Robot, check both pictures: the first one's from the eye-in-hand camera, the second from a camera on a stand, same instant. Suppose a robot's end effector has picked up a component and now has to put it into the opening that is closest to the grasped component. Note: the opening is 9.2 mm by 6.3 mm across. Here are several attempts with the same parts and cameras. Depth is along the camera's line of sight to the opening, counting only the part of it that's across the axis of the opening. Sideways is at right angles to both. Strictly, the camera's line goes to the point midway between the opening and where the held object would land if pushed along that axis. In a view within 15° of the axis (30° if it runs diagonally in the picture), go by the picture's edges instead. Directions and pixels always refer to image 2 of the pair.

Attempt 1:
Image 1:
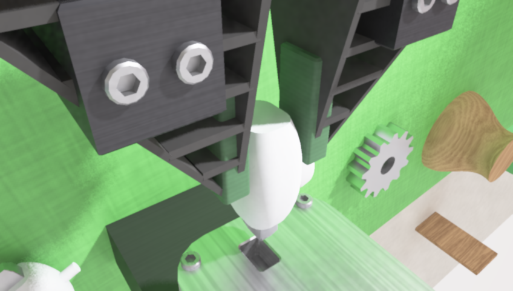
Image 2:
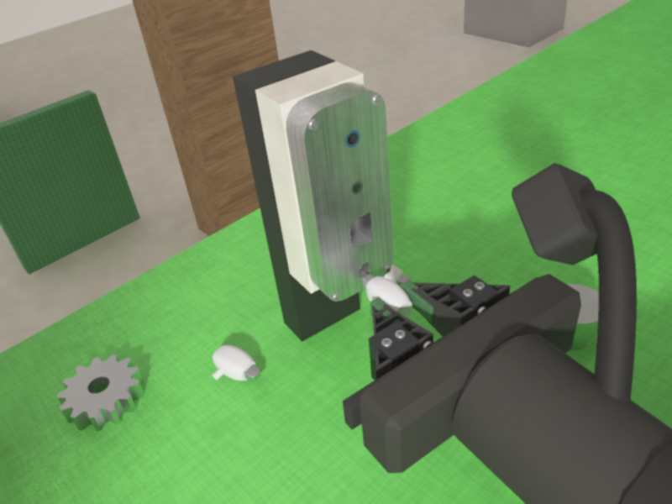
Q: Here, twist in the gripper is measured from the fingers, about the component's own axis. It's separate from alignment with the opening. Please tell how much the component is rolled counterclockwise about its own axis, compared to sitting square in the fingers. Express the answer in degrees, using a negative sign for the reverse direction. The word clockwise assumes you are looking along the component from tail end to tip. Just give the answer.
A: 0
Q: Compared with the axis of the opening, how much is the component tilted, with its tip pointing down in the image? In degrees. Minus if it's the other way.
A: 0
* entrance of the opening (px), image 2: [364, 270]
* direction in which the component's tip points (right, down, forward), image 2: [-0.58, -0.47, 0.67]

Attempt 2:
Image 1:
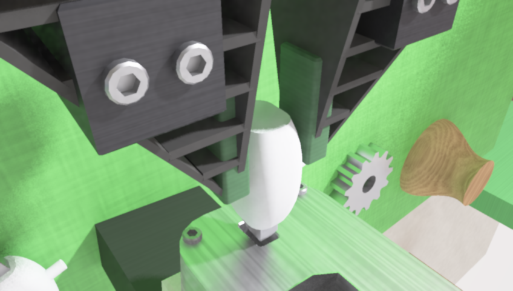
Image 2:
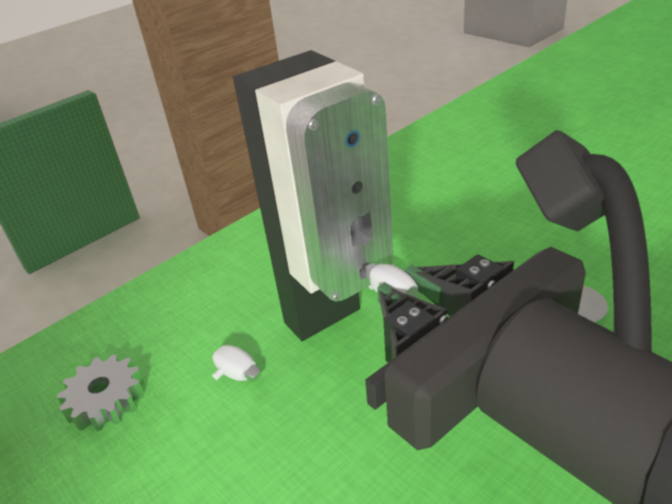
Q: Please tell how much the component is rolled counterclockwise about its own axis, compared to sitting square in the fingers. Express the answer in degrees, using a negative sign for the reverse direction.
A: 0
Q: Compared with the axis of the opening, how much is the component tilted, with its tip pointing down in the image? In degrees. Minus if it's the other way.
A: 6
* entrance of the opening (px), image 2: [364, 270]
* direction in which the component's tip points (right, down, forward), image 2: [-0.65, -0.40, 0.65]
